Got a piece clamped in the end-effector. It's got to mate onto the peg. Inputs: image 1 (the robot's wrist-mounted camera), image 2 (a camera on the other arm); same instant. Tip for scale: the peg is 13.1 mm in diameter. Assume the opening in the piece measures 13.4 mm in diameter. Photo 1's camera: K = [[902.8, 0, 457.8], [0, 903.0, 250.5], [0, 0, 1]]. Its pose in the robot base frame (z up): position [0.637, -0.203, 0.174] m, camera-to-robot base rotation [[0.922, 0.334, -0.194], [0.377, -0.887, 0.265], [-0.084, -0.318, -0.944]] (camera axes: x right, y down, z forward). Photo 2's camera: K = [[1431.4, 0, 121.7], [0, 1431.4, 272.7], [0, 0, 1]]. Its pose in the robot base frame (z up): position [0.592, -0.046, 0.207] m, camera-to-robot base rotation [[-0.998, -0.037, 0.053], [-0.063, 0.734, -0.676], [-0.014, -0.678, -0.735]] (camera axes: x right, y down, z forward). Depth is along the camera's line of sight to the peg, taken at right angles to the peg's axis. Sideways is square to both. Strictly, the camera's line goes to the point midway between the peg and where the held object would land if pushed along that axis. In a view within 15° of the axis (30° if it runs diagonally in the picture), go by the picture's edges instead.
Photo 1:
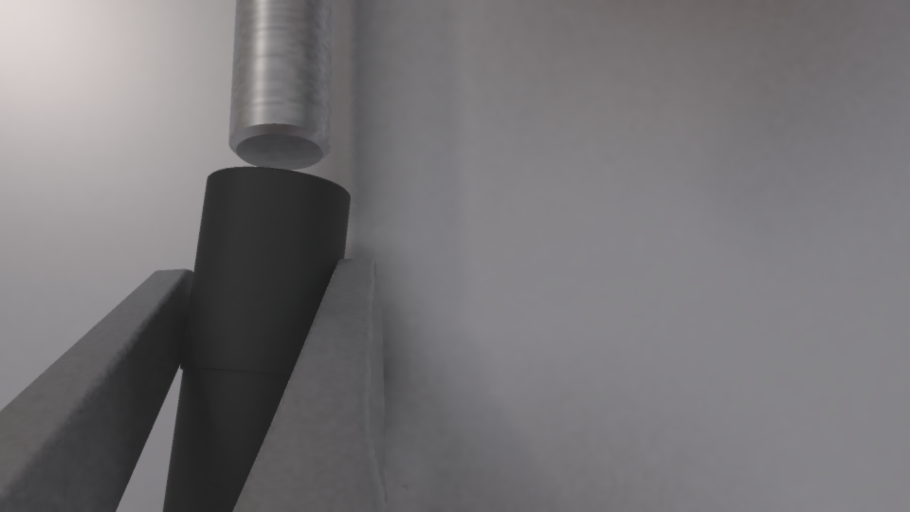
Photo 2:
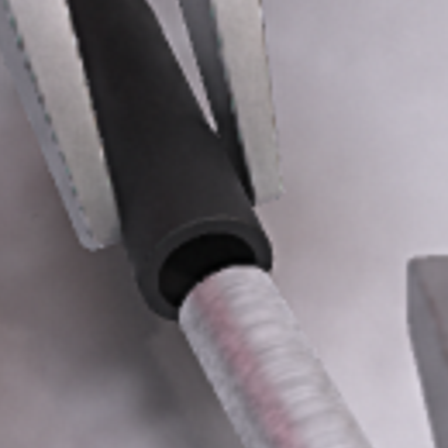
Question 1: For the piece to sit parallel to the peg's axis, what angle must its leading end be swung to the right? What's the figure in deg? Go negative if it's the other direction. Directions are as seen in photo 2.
4
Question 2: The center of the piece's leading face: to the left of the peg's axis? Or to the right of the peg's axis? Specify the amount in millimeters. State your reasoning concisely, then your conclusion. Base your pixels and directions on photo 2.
Leading end at [207, 272], peg at [223, 298]
Gap along the axis ≈ 4.9 mm
Pushed straight on, it lands at [222, 298]
Its miss has a component of 1.3 px to the left
Scale that way ≈ 7.78 px/mm
Offset = 1.3 / 7.78 = 0.2 mm
Answer: 0.2 mm left
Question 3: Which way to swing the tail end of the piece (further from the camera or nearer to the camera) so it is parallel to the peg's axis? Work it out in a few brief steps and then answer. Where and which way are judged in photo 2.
Leading end at [207, 272]
50 mm back along its center line: [119, 70]
If it were straight, that would be at [80, 49]
The difference has a component of 34.9 px further from the camera
At about 4.81 px/mm, that's 34.9 / 4.81 = 7.3 mm
Its tail end leans asin(7.3 / 50) = 8° that way, so its leading end points nearer to the camera
Answer: Nearer
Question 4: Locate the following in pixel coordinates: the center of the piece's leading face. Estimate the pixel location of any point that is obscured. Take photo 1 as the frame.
[280, 187]
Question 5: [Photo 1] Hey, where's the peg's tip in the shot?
[279, 152]
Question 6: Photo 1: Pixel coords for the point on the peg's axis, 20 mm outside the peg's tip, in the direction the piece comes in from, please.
[275, 301]
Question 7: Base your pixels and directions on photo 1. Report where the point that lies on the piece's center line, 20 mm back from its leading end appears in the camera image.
[260, 342]
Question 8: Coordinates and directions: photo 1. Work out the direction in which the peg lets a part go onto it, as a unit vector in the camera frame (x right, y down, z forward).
[-0.03, -0.95, 0.32]
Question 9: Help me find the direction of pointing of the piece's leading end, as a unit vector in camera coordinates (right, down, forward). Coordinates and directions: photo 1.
[0.08, -0.98, 0.21]
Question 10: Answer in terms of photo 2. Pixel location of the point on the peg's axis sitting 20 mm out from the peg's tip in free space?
[165, 197]
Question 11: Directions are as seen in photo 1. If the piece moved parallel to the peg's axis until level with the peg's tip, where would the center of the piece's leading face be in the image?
[281, 152]
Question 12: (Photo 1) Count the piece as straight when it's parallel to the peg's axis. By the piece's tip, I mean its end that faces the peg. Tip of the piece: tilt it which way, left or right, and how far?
5° to the left
